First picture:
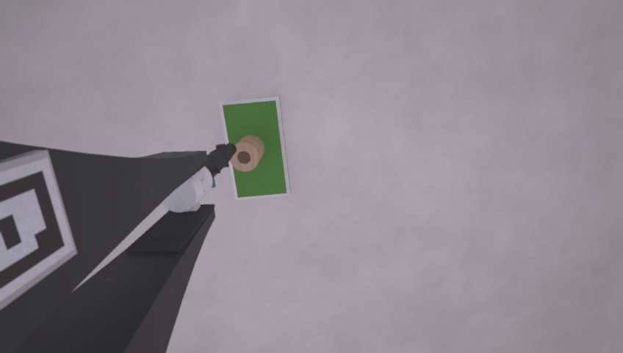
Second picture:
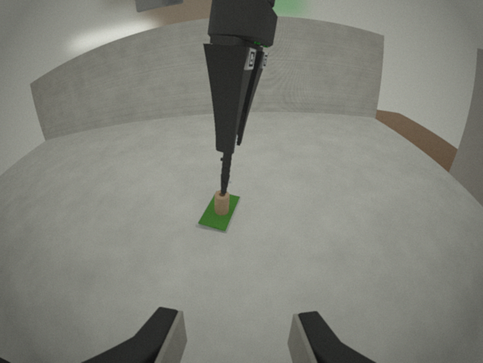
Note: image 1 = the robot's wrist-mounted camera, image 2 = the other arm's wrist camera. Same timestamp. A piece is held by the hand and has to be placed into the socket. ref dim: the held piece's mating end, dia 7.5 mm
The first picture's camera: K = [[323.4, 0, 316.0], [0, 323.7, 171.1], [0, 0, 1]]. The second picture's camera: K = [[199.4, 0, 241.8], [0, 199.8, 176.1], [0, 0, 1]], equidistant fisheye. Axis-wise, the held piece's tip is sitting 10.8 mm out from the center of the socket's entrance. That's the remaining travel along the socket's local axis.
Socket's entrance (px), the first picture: [244, 157]
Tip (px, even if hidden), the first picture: [231, 148]
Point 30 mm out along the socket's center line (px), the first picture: [233, 170]
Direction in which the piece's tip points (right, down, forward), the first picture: [0.02, -0.30, 0.96]
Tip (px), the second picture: [223, 192]
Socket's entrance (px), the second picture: [222, 194]
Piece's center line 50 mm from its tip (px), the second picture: [227, 157]
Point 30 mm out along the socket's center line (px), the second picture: [222, 175]
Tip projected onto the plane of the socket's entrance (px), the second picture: [223, 199]
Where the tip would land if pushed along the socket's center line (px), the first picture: [234, 144]
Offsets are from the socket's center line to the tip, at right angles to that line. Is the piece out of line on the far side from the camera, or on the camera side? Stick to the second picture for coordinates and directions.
On the camera side, 10 mm.
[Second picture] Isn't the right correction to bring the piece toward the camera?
No
